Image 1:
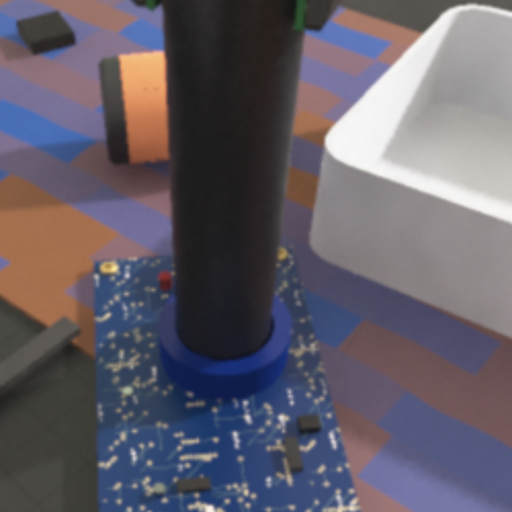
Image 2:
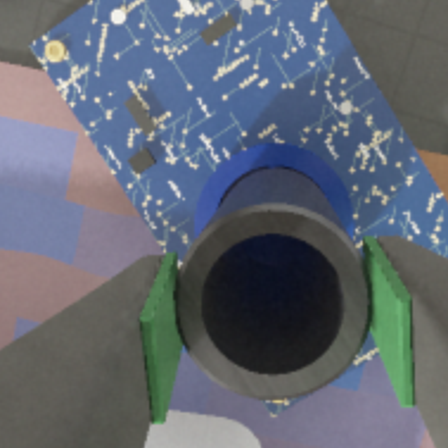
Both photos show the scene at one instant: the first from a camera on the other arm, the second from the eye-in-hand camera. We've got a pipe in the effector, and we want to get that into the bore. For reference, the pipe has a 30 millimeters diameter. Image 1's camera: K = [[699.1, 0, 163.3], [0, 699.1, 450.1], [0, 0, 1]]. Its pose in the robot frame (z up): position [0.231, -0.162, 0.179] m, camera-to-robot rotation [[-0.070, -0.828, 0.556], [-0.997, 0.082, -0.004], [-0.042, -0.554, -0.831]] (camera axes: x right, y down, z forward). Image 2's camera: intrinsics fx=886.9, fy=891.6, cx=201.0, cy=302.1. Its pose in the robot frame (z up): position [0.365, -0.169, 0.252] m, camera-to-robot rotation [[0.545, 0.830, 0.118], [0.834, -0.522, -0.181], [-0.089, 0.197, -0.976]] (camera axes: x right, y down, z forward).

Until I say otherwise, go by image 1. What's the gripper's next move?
It's lined up and straight, so push it straight in.
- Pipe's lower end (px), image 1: (223, 322)
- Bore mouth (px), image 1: (224, 323)
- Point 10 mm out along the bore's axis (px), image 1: (225, 300)
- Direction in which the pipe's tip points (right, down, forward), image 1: [0.04, 0.55, 0.83]
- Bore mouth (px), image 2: (273, 225)
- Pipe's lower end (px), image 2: (275, 225)
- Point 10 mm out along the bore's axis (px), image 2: (273, 229)
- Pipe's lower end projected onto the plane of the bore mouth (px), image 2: (275, 225)
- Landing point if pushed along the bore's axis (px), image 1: (223, 322)
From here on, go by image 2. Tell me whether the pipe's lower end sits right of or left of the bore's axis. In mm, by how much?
0.6 mm right
